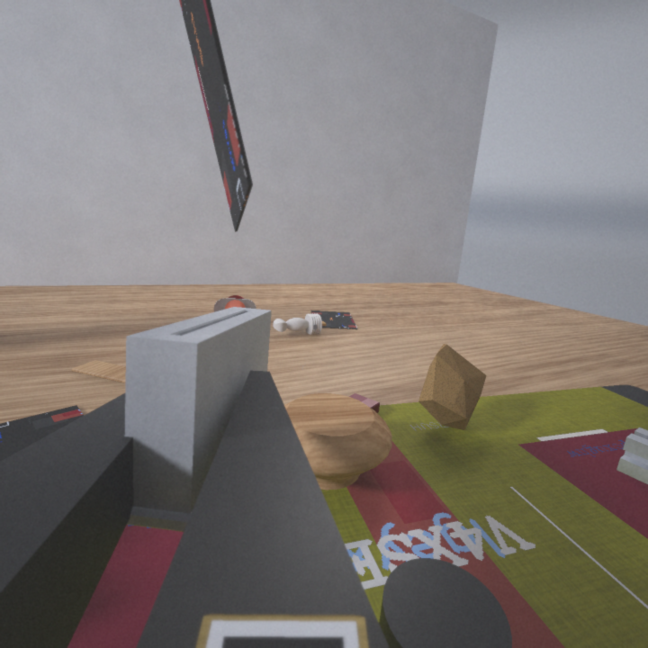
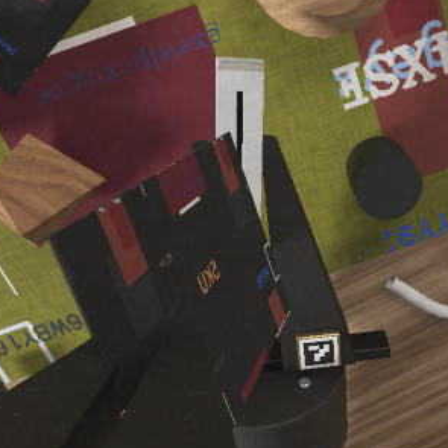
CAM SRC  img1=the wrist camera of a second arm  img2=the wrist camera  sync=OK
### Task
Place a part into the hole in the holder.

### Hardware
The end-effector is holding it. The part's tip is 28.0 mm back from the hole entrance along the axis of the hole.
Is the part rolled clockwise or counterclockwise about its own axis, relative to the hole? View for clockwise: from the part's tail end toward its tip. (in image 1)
Counterclockwise
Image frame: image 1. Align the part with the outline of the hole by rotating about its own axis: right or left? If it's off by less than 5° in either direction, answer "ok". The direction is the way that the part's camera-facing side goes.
Left
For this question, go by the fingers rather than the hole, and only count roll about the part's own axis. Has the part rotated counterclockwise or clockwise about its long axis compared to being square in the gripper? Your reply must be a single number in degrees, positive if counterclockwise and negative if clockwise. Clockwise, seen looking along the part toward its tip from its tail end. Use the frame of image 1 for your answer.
+20
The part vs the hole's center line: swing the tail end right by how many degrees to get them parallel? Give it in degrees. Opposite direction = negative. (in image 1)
+17
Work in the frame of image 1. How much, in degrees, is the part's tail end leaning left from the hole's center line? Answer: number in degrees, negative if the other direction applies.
+17
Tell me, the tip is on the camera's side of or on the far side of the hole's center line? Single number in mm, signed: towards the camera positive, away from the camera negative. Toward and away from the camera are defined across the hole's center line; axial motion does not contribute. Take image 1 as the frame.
+7.3
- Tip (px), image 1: (241, 215)
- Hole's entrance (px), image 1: (221, 319)
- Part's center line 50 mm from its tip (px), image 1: (191, 1)
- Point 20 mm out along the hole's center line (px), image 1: (225, 246)
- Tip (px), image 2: (260, 224)
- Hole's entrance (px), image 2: (239, 179)
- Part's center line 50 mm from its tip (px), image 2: (199, 298)
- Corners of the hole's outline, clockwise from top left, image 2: (237, 93), (243, 93), (240, 259), (235, 258)
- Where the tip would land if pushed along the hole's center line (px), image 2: (257, 197)
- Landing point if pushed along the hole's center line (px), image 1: (235, 323)
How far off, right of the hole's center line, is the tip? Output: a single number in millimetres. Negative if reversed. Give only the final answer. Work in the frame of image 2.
+5.5
